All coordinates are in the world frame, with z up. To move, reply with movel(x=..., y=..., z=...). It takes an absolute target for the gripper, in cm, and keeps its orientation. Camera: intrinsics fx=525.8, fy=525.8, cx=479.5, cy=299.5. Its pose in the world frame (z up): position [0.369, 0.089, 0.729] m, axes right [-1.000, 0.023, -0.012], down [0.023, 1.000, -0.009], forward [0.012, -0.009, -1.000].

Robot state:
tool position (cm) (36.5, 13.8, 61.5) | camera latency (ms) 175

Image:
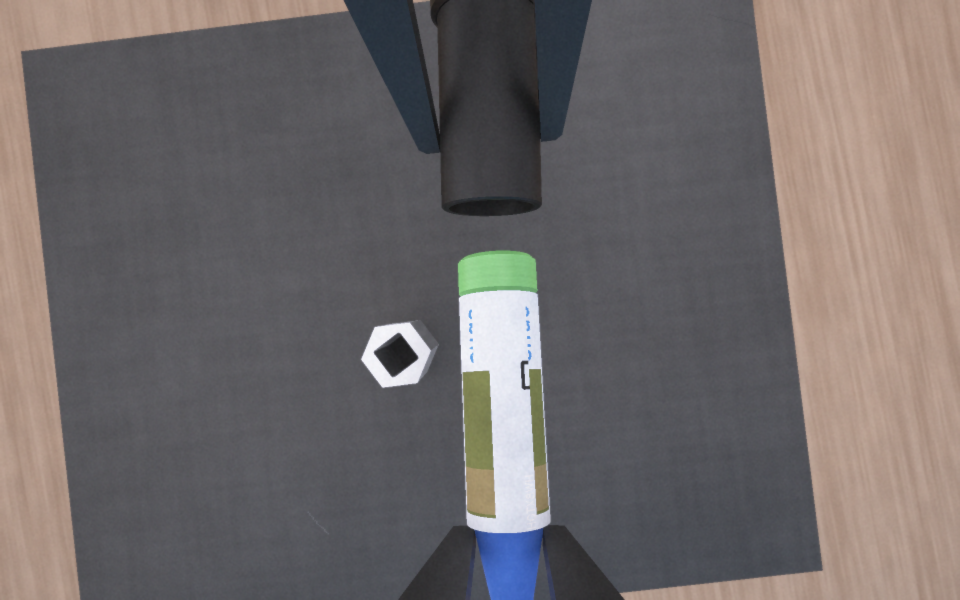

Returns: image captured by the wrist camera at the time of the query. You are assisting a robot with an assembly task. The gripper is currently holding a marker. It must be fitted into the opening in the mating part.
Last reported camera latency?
175 ms
